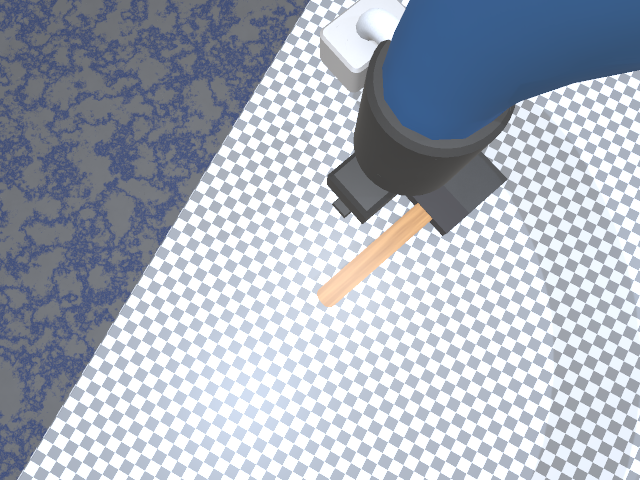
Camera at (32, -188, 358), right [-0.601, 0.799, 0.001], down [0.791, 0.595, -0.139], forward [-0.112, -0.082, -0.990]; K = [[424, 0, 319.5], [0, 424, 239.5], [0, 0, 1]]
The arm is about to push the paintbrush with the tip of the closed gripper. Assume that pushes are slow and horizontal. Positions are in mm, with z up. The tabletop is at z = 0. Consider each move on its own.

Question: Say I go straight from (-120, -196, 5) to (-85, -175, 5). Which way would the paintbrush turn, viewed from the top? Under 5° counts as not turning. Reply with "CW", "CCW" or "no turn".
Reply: no turn

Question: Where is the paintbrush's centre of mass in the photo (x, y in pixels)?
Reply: (423, 212)

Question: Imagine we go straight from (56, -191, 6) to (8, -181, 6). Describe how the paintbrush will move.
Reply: It slides along with almost no turn.

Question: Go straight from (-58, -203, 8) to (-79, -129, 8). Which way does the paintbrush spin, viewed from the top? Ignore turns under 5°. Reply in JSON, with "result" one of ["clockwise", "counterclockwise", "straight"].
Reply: {"result": "counterclockwise"}

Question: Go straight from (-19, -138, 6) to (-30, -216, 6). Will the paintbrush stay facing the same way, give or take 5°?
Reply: No.

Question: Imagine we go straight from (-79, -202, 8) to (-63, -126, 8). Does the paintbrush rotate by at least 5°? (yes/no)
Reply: yes

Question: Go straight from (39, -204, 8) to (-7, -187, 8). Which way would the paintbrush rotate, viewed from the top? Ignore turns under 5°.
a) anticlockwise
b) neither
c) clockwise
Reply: b

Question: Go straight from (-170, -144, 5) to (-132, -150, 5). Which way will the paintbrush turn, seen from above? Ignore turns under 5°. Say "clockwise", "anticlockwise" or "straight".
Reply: straight

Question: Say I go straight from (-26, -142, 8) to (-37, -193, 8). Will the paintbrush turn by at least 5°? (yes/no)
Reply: yes

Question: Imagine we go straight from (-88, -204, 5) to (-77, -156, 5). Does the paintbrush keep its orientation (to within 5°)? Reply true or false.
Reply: true

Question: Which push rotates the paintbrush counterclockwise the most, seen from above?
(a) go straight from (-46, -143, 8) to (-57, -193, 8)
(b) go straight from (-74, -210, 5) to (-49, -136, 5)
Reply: (b)
